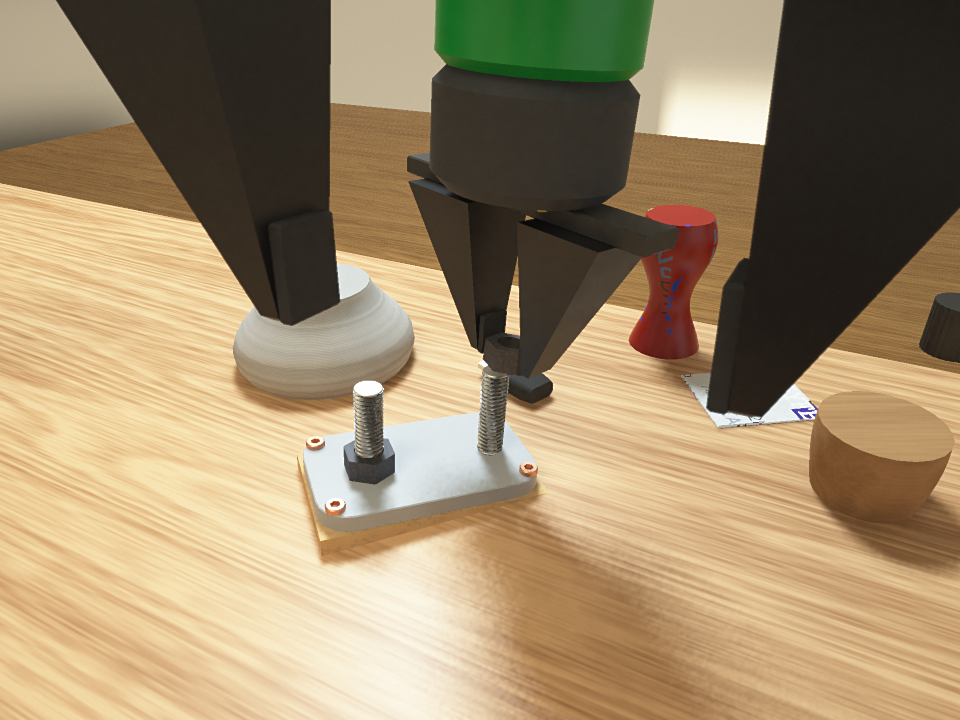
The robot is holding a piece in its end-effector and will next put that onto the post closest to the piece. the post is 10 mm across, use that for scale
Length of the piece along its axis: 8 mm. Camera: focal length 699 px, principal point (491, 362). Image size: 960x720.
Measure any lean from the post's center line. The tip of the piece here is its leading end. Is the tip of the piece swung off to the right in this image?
No.

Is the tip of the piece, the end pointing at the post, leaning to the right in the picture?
No

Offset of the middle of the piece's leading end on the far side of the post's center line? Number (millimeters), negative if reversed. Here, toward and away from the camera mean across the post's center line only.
-2

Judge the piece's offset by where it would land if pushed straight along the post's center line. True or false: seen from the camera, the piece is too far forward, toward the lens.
True

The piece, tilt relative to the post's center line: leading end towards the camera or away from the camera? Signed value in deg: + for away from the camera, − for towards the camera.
-4.7

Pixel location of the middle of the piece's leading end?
(508, 365)

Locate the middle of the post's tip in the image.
(496, 370)

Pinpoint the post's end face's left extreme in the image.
(482, 369)

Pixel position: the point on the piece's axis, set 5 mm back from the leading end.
(510, 351)

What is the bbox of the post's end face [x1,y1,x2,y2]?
[482, 364, 509, 377]

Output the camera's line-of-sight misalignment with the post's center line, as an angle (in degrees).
61.2°

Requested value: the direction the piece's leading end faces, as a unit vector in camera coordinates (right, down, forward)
[-0.14, 0.91, 0.40]

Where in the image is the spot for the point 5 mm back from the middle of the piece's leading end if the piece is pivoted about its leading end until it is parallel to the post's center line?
(509, 352)

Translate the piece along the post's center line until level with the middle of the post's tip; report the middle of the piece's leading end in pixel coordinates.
(507, 374)
